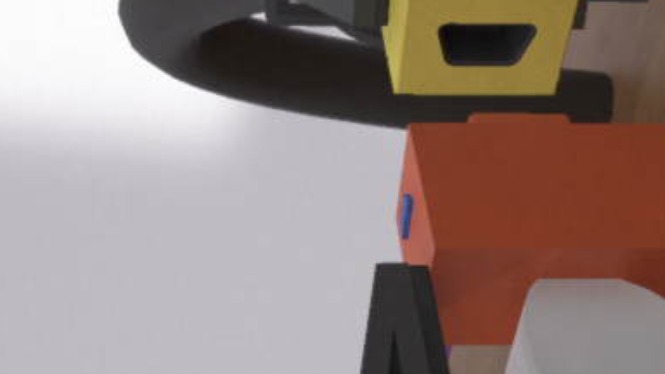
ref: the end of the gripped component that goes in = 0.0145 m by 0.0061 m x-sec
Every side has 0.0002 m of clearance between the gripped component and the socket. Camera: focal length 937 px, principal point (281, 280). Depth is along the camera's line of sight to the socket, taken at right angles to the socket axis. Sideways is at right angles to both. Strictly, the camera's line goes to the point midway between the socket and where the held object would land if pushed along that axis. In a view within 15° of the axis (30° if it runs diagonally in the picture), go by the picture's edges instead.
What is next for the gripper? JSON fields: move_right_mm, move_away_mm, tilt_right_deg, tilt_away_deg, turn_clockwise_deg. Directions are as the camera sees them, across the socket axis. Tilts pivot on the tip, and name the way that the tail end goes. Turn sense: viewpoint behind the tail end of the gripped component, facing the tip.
{"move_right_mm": 0.1, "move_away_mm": -0.1, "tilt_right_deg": 0, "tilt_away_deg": 0, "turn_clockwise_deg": 0}
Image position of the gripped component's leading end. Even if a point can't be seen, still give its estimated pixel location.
(514, 130)
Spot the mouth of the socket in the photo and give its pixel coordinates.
(484, 45)
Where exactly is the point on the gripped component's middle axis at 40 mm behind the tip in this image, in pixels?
(583, 330)
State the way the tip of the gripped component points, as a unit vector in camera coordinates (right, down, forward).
[-0.02, -0.69, 0.72]
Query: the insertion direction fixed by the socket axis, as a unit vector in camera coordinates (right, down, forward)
[-0.02, -0.69, 0.72]
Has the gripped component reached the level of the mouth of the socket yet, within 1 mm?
no
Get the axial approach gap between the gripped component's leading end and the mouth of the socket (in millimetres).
24 mm
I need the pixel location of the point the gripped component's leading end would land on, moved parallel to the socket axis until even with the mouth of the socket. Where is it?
(484, 46)
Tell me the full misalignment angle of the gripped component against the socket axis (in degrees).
0°
